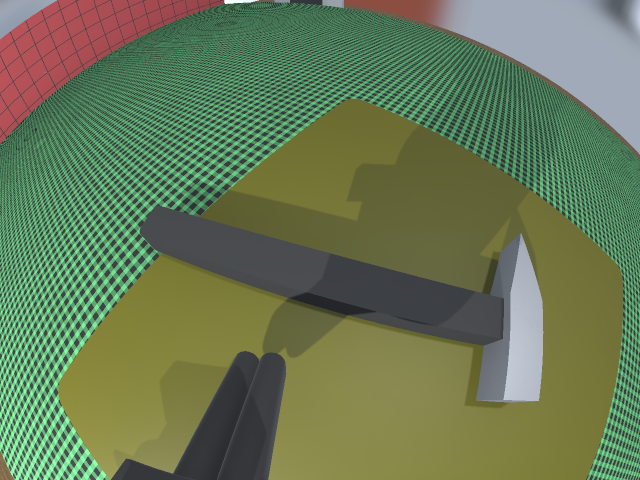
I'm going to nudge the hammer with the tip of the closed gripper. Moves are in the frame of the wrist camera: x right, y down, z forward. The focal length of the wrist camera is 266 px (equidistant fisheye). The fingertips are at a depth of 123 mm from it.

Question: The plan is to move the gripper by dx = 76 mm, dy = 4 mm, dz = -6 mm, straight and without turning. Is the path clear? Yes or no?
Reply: Yes

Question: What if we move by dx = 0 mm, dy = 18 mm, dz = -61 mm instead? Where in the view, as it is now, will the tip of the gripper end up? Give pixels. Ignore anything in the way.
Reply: (232, 478)

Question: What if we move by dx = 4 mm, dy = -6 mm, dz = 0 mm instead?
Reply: (267, 357)
